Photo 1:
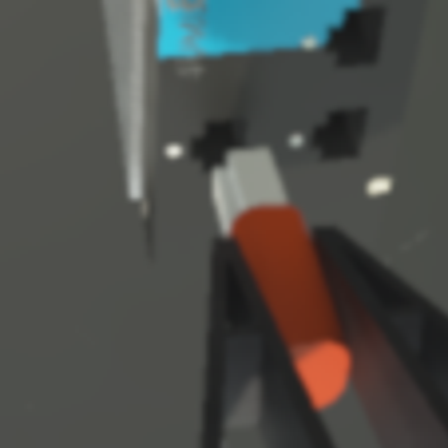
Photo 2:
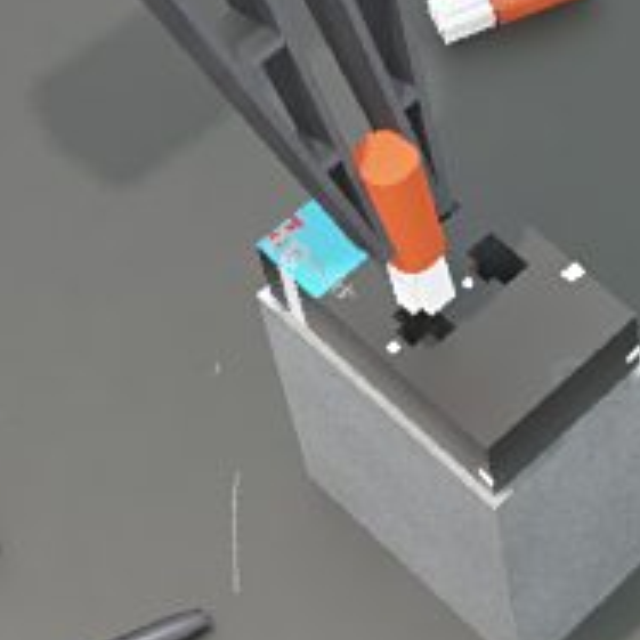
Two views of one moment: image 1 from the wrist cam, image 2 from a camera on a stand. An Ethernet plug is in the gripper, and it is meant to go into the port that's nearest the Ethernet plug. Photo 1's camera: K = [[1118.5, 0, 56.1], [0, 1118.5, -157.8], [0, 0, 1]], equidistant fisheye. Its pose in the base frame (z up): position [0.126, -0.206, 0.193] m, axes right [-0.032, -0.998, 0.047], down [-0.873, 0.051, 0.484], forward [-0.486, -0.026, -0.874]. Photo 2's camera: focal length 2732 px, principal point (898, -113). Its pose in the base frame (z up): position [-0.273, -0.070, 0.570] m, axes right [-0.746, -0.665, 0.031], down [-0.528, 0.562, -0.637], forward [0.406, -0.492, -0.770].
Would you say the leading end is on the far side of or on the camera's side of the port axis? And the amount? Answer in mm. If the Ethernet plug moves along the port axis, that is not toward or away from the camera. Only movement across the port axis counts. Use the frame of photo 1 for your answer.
camera's side, 0.3 mm
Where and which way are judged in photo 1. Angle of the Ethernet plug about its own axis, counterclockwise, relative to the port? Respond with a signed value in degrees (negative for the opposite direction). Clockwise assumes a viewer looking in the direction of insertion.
0
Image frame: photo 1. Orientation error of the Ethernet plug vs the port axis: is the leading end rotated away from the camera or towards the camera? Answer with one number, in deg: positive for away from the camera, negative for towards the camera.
+7
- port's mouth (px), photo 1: (224, 146)
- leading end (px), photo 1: (246, 176)
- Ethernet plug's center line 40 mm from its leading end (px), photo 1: (298, 353)
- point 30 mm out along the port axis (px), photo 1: (255, 281)
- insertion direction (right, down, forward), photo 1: [-0.05, -0.48, 0.87]
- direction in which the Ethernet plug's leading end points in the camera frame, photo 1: [-0.04, -0.37, 0.93]
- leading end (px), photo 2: (425, 291)
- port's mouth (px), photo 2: (424, 321)
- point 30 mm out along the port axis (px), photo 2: (409, 246)
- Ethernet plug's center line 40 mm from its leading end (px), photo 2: (388, 173)
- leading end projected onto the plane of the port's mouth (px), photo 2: (429, 312)
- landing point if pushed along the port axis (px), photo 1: (237, 141)
